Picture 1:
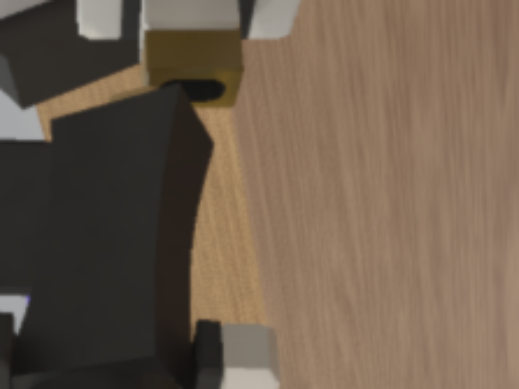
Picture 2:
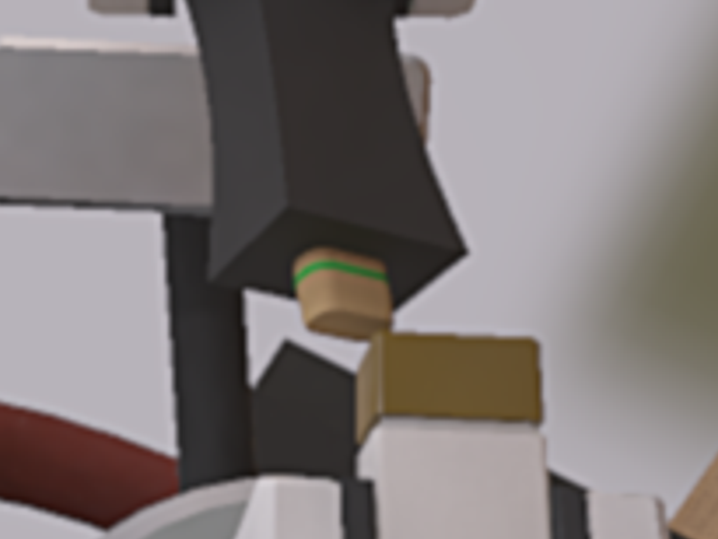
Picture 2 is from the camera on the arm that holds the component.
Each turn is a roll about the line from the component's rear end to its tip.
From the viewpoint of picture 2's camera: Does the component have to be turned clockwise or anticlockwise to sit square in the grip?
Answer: Anticlockwise

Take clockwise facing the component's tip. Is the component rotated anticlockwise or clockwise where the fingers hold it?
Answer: Clockwise
